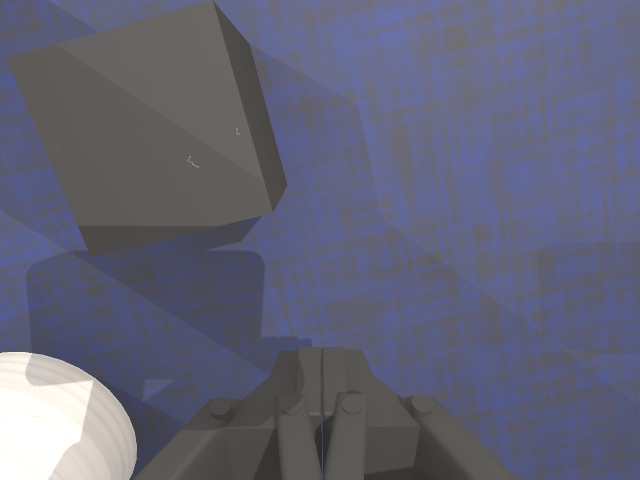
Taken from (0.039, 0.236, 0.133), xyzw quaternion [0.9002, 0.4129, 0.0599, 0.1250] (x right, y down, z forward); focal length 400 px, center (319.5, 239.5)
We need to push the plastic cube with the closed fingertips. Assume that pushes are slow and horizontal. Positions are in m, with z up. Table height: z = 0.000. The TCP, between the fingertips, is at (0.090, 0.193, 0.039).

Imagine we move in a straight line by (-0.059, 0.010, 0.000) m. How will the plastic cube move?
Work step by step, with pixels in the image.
The push goes from (321, 378) to (191, 189).
In the image, it goes mostly up.
The center of mass is at (180, 136). Projected to the push's height, it's at (156, 138).
The push's line passes through the center of mass.
Pushing up, through the center of mass, slides it with almost no turn.
Answer: It slides along with almost no turn.
